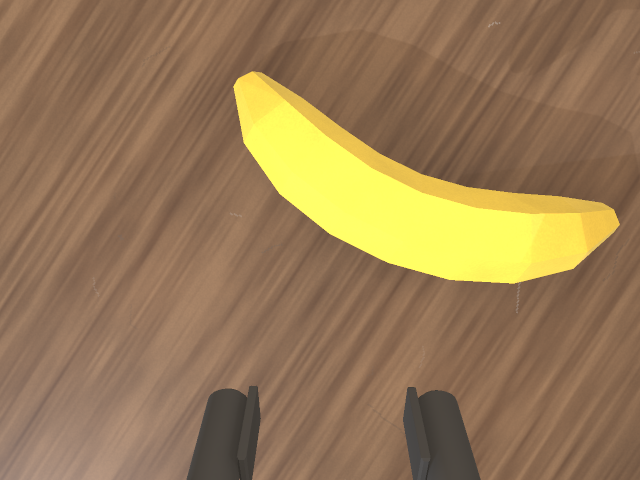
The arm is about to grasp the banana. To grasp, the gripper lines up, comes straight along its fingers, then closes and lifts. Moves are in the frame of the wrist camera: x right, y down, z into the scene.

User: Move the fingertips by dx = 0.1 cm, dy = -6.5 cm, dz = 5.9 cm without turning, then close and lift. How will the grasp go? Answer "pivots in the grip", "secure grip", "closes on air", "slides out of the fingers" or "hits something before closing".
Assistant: hits something before closing
